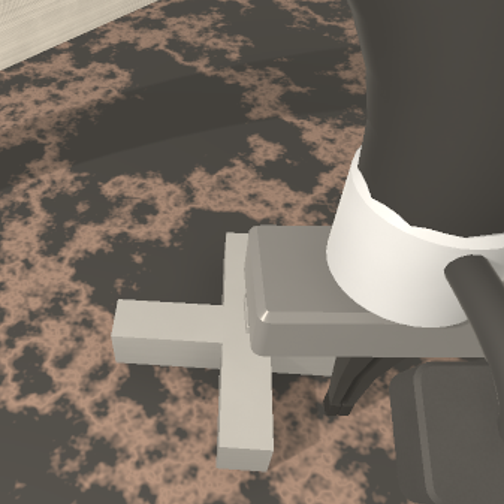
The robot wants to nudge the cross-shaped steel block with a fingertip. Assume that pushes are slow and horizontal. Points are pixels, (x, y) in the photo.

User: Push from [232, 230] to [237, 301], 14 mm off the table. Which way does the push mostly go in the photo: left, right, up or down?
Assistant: down

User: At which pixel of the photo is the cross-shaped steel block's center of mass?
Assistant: [244, 338]

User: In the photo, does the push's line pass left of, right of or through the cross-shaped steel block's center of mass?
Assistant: Through it

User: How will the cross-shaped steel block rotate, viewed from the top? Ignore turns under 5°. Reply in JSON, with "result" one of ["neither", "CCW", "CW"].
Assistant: {"result": "neither"}
